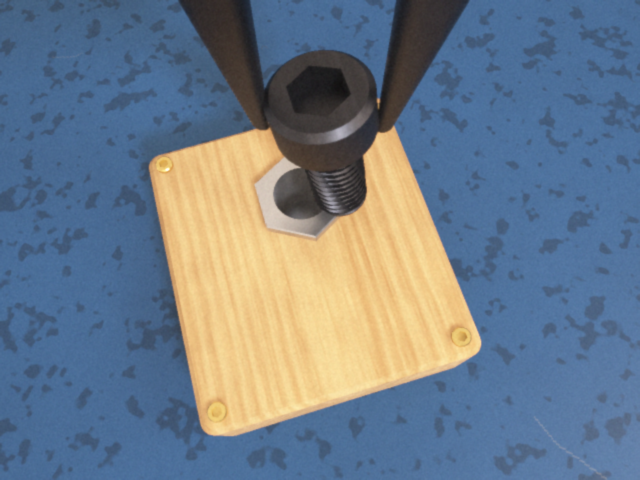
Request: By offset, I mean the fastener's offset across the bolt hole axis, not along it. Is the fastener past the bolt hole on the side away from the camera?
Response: No
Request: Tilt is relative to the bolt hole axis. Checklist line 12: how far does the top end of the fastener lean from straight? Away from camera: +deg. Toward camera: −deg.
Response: 2°
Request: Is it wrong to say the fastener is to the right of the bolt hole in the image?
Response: No
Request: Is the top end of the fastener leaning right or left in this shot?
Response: Left.
